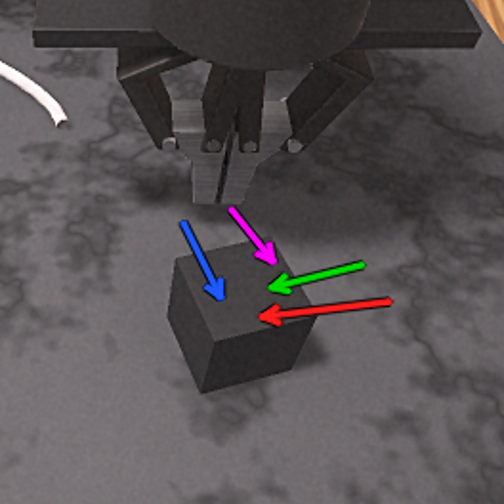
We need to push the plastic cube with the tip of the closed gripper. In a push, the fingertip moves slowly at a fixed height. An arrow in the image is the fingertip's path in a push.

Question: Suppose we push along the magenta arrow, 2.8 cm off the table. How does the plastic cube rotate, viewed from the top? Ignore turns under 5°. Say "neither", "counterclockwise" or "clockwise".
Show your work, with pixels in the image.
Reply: The push goes from (231, 209) to (272, 261).
In the image, it goes mostly down.
The center of mass is at (235, 316). Projected to the push's height, it's at (241, 294).
The push's line passes right of the center of mass.
Pushing down, right of the center of mass, turns it clockwise.
Answer: clockwise
